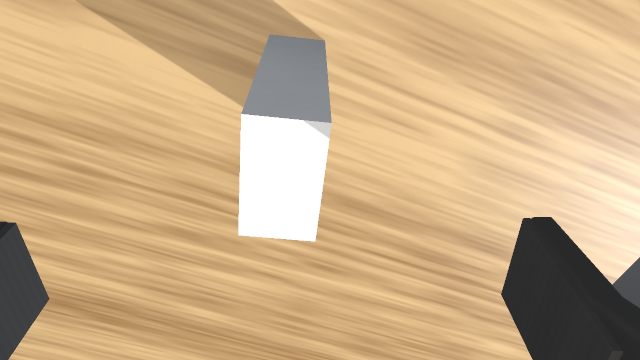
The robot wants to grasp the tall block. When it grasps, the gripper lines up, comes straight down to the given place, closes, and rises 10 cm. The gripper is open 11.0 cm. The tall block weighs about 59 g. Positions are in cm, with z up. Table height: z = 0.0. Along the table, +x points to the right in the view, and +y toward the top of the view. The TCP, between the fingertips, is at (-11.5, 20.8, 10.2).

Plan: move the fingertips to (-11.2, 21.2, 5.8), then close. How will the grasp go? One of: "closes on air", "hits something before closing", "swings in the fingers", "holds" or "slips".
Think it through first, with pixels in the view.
Open fingertips: (117, 154) and (471, 152)
Their height above the table: 5.8 cm
Way in: clear.
The fingers overlap it by 2.2 cm from their tips.
Width at the pads: 2.3 cm
Once gripped, the pads press on it head-on.
Weight: about 59 g
Center of mass: (288, 121), 0.3 cm horizontally from the middle of where it's gripped
The pads can hold that.
Answer: holds

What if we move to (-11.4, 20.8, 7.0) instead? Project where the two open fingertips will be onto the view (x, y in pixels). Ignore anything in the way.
(96, 188) and (473, 185)
